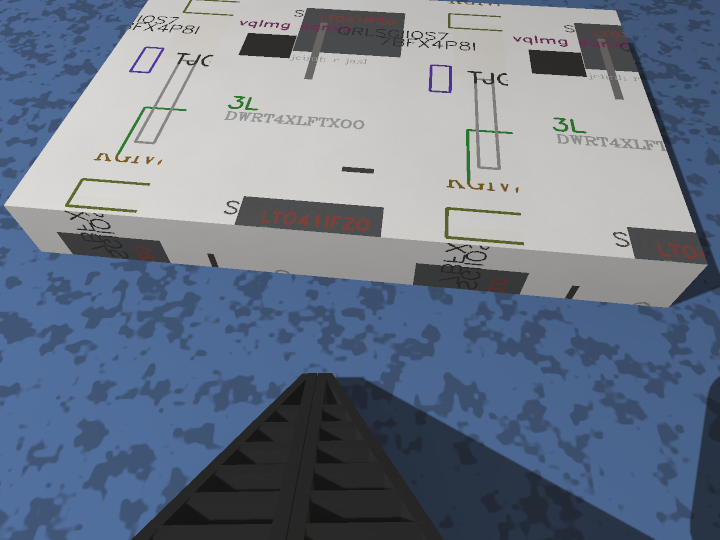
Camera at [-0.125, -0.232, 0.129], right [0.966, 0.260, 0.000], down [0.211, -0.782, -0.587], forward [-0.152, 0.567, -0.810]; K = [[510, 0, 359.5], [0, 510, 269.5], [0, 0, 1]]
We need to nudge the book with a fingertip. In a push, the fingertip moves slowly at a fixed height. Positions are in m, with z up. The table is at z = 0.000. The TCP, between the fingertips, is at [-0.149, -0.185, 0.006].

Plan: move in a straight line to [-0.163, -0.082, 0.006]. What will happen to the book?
It slides along with almost no turn.
